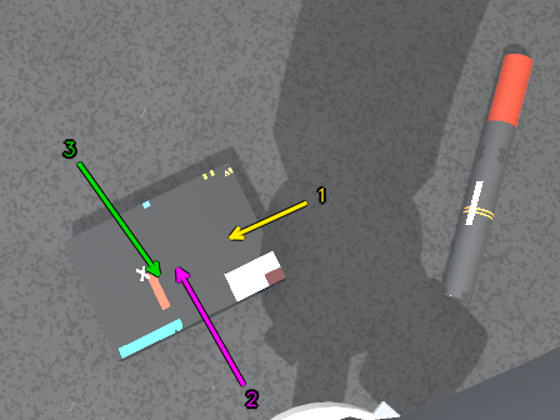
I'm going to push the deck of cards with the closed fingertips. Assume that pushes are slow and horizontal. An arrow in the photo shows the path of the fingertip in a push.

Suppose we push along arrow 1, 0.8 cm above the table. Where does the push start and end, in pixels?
From (305, 203) to (231, 237)

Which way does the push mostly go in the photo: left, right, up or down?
left

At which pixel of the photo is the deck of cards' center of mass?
(176, 261)

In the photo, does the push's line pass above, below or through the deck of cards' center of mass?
Through it

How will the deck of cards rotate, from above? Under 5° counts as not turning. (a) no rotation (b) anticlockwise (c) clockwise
a
